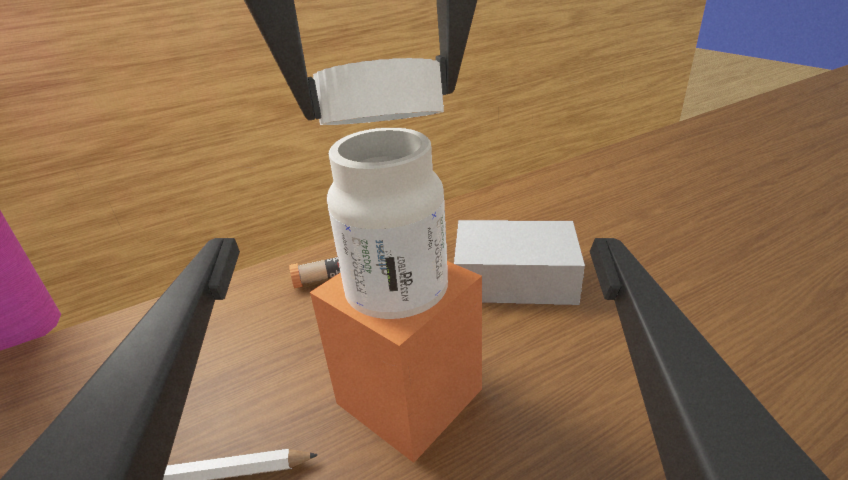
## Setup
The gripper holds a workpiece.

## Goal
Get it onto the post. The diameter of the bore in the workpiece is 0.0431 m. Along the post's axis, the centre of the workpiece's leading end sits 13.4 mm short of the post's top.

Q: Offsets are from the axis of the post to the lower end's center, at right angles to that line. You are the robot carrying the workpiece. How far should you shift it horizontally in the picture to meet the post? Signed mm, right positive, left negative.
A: -2 mm
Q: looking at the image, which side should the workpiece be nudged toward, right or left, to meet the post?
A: left
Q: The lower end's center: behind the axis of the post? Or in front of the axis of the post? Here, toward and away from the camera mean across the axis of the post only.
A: in front
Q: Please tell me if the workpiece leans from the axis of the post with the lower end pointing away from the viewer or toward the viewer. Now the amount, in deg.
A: toward, 21 deg
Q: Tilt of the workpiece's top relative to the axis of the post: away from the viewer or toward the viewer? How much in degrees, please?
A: away, 21 deg
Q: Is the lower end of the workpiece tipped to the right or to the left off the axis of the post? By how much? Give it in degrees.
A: 0 deg
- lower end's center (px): [382, 118]
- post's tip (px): [379, 145]
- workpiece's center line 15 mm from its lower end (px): [377, 77]
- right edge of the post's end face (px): [428, 140]
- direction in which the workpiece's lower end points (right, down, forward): [0.10, 0.97, 0.20]
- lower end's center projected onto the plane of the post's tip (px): [385, 151]
